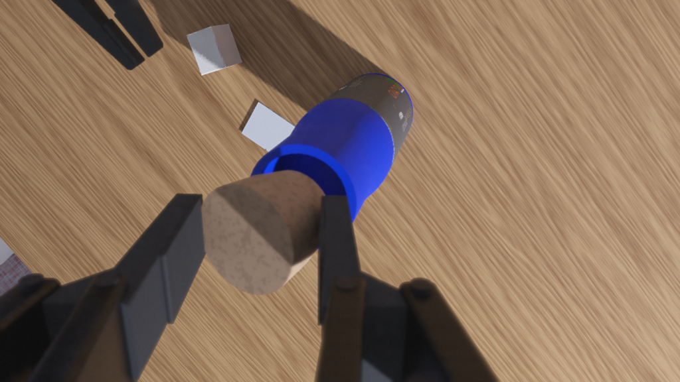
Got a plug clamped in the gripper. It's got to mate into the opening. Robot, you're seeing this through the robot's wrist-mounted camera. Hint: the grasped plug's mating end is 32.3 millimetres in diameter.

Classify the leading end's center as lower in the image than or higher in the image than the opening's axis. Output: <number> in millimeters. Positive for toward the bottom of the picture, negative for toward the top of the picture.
0.9
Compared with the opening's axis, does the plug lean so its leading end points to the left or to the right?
Right
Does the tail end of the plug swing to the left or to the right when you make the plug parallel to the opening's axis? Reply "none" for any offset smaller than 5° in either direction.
Right
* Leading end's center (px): (295, 210)
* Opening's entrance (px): (301, 199)
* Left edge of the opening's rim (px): (256, 194)
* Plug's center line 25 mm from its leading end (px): (247, 238)
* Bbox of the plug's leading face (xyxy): [261, 170, 331, 249]
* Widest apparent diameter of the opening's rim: 95 px
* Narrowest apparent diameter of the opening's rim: 84 px
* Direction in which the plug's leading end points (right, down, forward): [0.49, -0.29, 0.82]
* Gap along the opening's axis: 8.1 mm
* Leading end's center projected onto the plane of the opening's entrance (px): (302, 201)
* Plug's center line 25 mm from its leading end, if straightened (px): (267, 244)
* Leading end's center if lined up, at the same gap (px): (293, 208)
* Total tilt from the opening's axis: 15°
